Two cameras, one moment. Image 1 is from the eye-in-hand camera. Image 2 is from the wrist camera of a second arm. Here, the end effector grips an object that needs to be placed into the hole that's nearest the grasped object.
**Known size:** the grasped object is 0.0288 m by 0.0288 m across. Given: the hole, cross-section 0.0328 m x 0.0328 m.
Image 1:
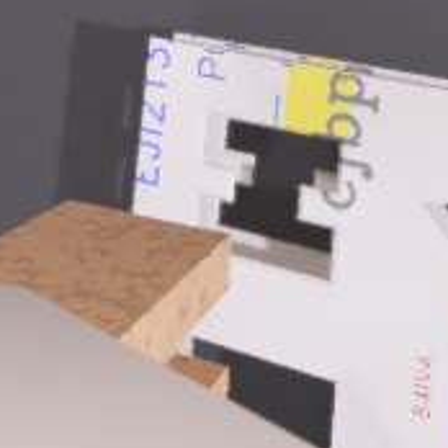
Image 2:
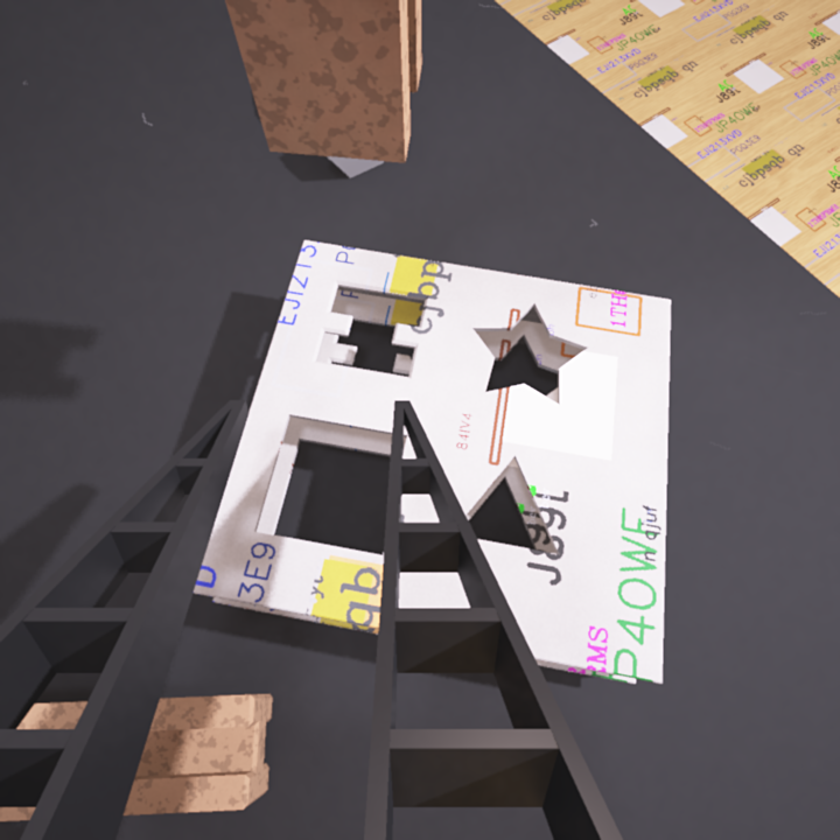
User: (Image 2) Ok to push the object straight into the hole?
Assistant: No. Twist the object 3.6° clockwise, as seen from its tail end. Then slide it straight in.
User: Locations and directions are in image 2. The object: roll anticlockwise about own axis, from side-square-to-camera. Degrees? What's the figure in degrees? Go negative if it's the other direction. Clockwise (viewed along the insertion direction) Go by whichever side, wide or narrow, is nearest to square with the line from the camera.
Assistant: -14.8
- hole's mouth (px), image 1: [264, 194]
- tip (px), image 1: [145, 303]
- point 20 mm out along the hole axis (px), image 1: [246, 212]
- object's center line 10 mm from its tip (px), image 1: [124, 322]
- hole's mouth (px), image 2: [371, 327]
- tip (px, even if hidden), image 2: [348, 111]
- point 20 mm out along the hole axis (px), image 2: [368, 294]
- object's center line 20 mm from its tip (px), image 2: [337, 22]
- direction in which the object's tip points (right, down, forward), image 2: [0.01, 0.37, 0.93]
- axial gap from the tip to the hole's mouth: 90.0 mm
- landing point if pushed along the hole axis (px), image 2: [369, 328]
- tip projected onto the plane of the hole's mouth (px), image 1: [262, 196]
